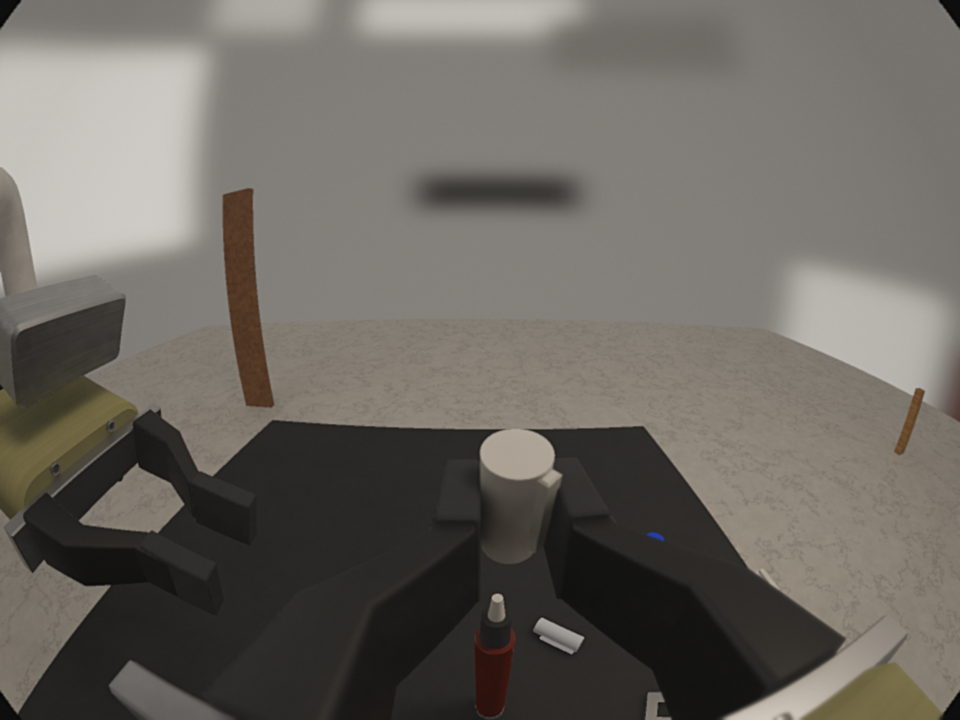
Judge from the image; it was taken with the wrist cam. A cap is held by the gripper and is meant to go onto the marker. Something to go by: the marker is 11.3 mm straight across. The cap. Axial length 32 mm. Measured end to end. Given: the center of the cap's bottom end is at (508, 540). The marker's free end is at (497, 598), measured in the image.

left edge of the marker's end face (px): (492, 597)
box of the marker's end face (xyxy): [492, 594, 502, 602]
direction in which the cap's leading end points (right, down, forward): [0.00, 0.88, 0.48]
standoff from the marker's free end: 29.0 mm
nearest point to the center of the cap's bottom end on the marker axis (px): (500, 537)
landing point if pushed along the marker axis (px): (504, 601)
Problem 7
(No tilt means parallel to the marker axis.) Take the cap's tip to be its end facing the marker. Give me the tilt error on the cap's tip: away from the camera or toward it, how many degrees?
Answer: Away from the camera, 11°
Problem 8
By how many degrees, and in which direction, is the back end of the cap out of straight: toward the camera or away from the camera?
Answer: 11°, toward the camera
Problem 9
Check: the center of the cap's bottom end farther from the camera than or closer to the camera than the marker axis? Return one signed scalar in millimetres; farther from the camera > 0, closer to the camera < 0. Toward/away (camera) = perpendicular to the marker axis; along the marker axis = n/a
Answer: -1.2
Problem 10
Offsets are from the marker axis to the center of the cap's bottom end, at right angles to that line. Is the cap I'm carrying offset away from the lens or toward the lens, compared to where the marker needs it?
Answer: It's offset toward the lens.
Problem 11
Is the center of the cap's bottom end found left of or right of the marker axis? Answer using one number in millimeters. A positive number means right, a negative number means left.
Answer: 2.1
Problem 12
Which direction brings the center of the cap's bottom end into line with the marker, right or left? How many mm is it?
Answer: left, 2.1 mm
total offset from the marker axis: 2.4 mm
